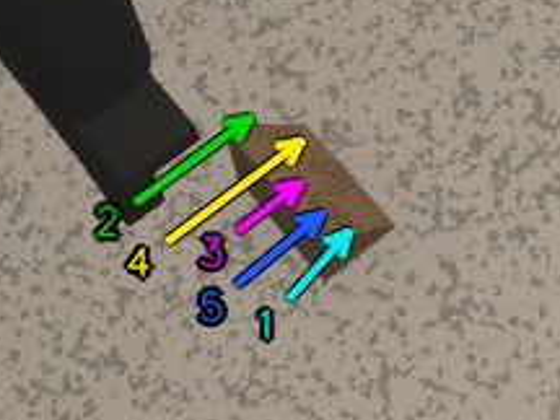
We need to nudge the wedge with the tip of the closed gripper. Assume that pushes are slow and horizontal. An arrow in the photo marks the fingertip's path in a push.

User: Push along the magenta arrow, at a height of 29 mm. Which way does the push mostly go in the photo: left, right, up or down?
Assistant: right

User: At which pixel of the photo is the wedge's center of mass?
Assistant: (304, 195)

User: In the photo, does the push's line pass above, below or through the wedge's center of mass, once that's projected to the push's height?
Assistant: Through it

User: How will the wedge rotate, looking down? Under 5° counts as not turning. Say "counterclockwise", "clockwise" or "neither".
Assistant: neither
